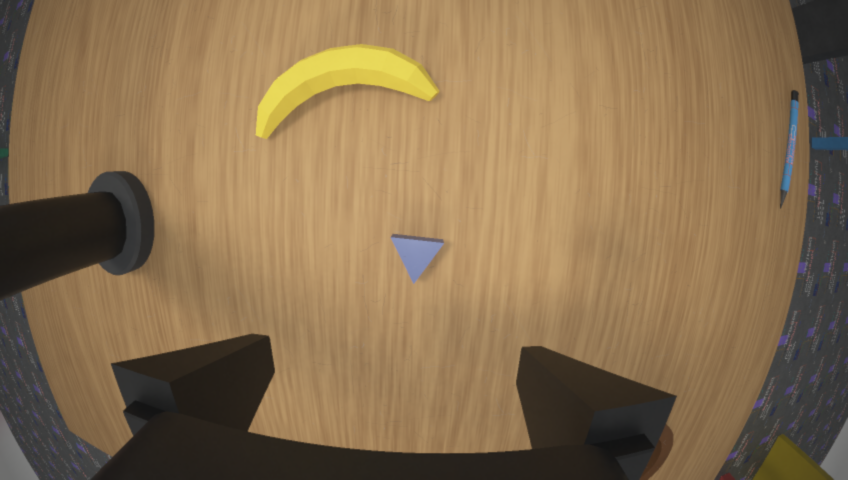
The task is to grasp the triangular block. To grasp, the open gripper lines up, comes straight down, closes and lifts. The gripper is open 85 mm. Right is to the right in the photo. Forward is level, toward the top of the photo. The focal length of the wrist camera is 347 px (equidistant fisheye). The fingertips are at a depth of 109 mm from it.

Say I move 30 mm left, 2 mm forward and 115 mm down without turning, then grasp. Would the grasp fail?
Yes

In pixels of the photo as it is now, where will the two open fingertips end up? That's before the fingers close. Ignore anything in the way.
(301, 265) and (427, 270)
